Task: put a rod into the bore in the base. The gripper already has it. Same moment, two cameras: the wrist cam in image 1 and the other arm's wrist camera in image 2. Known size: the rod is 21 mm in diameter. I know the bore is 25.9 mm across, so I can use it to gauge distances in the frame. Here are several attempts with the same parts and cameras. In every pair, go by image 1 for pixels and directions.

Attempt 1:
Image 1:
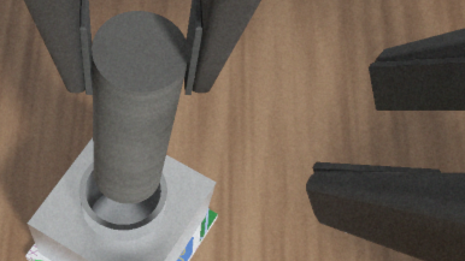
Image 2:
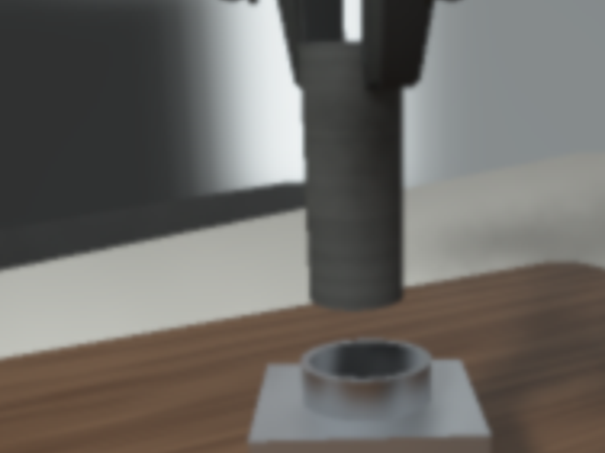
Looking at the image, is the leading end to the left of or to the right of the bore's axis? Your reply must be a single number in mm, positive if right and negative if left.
1
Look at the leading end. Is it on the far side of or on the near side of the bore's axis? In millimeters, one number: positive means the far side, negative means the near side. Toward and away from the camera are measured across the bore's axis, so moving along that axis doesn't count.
-3
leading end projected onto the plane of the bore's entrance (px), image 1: [127, 197]

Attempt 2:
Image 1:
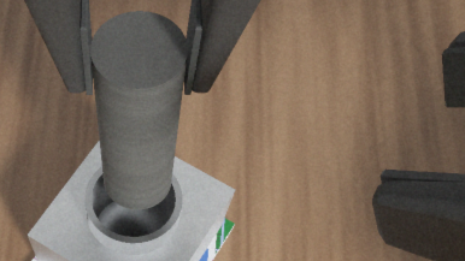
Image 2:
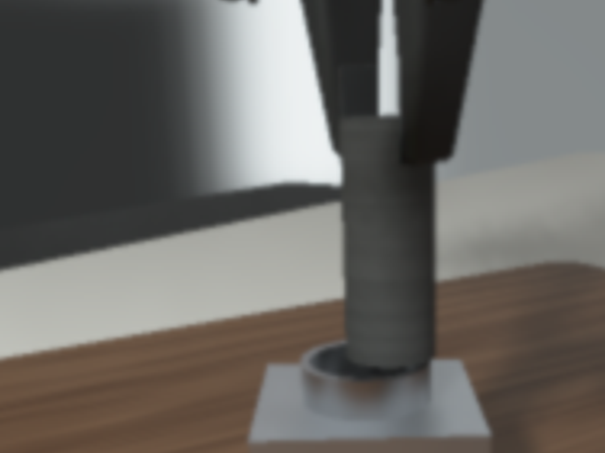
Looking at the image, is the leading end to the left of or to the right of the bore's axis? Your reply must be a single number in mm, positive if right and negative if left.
1
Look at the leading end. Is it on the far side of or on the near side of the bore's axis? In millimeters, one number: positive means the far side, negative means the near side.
6
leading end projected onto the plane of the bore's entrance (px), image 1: [137, 180]

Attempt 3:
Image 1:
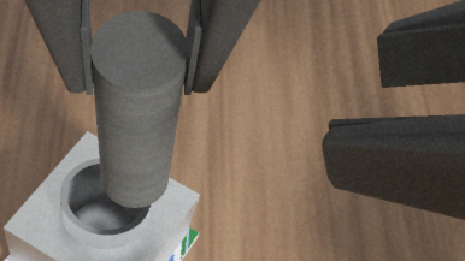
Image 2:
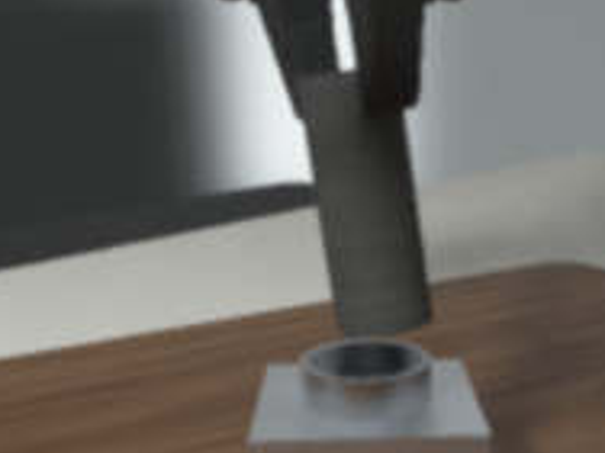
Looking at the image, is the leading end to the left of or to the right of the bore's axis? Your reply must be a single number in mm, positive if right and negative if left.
8
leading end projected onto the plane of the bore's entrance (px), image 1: [131, 196]

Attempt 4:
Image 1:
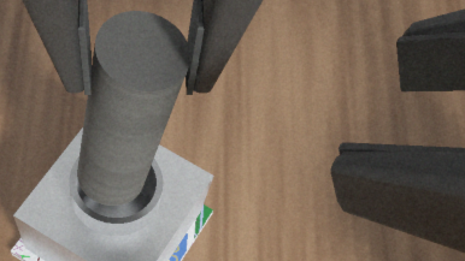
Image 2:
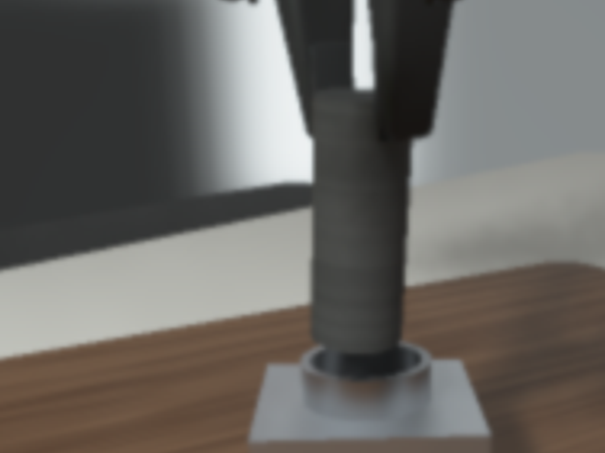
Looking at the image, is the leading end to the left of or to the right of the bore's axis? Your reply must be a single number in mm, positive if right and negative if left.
-2
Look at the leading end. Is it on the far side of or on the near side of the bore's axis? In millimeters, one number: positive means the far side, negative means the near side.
-1
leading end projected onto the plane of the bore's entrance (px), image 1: [110, 184]

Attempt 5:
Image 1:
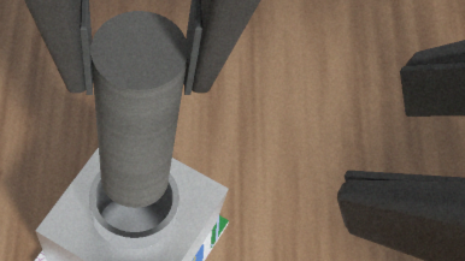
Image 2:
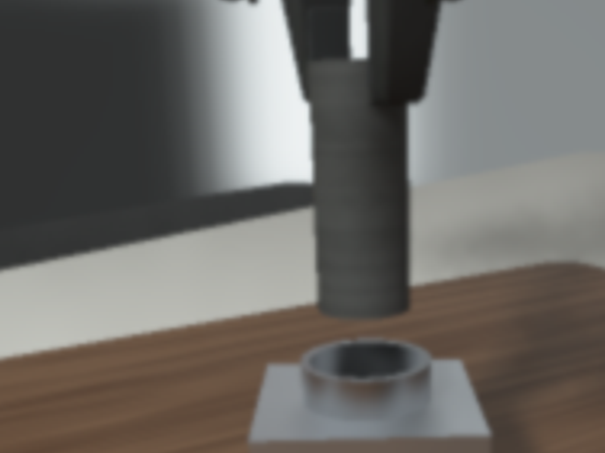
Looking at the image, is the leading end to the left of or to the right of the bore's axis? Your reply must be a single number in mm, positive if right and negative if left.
0
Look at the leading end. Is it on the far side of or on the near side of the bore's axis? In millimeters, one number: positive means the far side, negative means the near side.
0
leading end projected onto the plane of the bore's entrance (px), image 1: [134, 196]

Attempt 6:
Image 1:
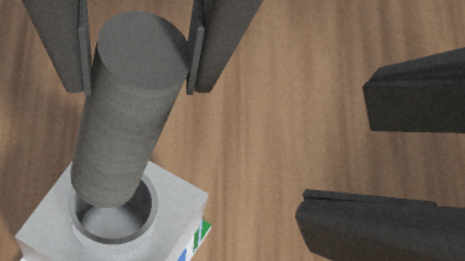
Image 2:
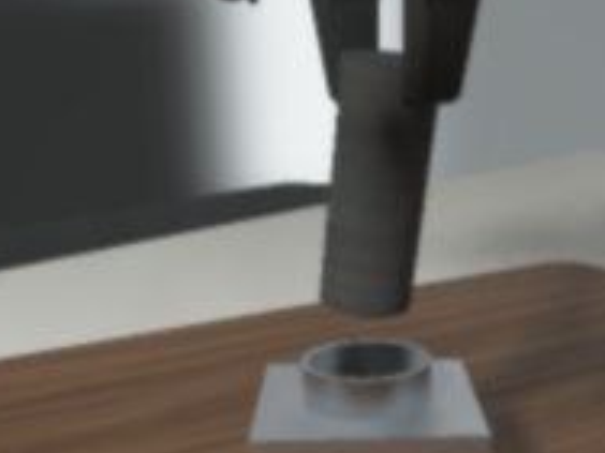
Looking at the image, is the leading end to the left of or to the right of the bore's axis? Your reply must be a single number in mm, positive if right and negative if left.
-2
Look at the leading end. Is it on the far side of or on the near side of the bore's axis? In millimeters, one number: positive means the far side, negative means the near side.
2
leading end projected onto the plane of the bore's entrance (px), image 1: [105, 197]
